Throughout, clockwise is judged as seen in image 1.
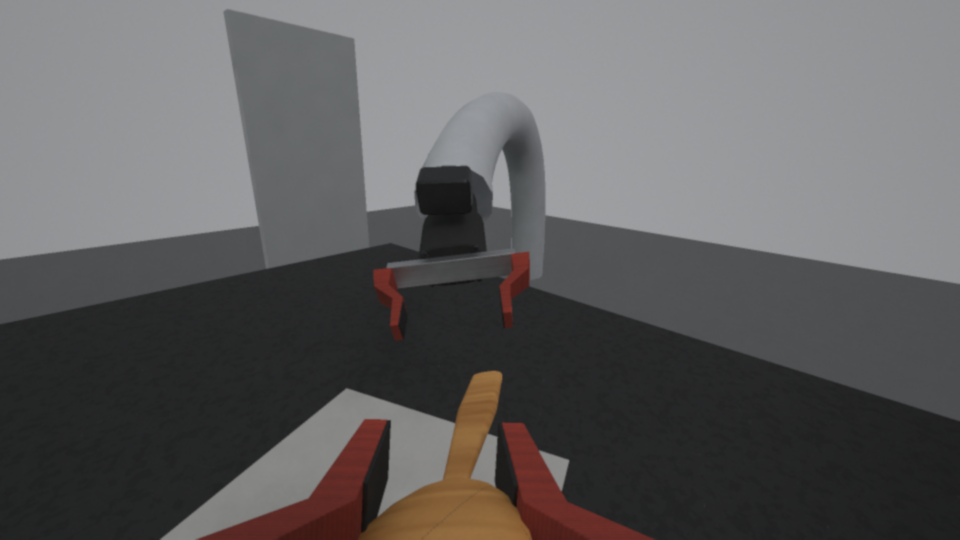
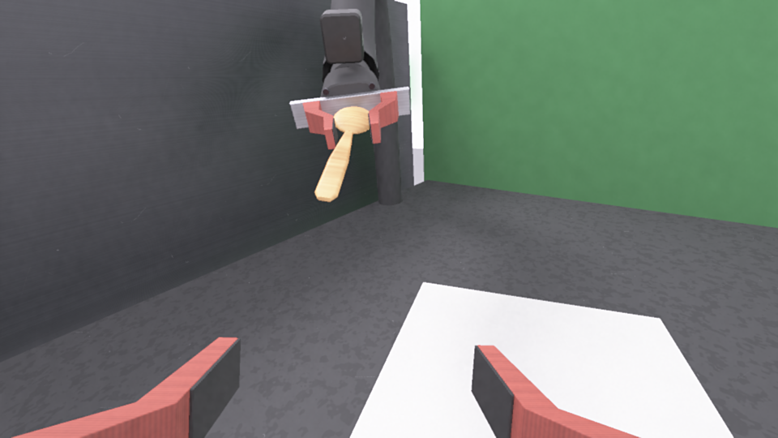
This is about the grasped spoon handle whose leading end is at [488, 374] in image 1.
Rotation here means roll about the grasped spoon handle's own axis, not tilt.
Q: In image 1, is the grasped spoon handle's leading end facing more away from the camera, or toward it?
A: Away
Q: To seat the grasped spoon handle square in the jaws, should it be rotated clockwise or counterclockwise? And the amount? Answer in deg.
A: Clockwise, 12°
